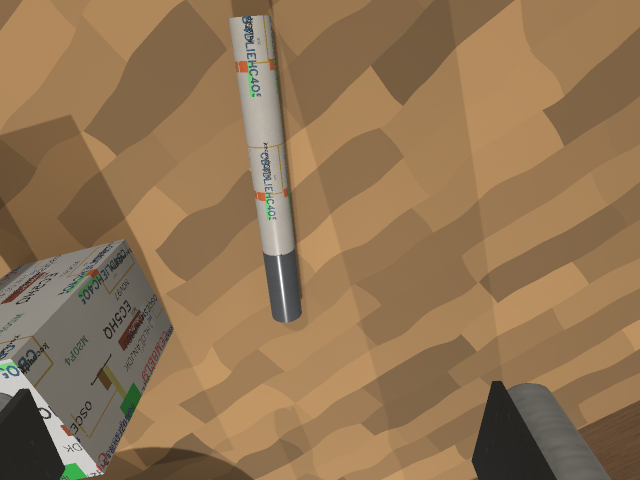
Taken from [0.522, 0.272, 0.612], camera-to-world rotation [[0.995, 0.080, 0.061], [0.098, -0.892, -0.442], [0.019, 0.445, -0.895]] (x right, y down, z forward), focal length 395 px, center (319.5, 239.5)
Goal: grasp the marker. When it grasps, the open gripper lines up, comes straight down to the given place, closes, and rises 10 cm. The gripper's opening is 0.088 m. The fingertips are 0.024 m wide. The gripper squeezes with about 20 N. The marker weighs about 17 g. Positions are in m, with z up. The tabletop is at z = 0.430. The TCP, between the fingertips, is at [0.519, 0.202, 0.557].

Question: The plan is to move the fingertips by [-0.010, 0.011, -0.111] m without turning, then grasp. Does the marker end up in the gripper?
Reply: No.
